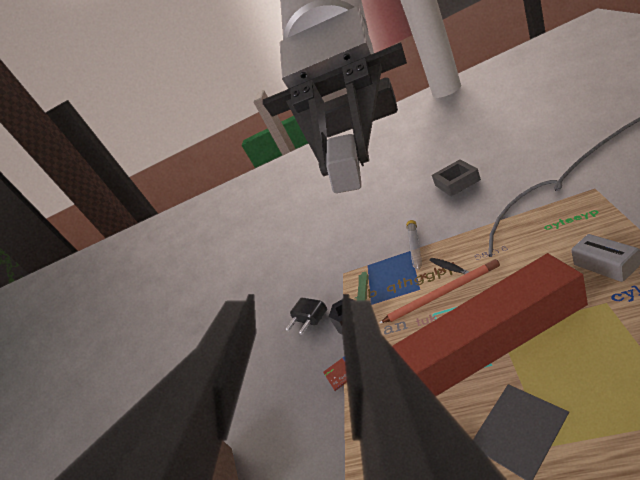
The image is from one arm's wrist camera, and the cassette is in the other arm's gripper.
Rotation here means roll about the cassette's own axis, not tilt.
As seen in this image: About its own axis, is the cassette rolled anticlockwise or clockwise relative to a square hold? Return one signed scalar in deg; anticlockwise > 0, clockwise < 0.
-10

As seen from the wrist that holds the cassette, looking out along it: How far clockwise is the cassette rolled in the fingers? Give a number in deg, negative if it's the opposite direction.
-10

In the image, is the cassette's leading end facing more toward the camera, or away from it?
toward

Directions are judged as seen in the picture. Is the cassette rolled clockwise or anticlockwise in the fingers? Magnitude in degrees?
clockwise, 10°
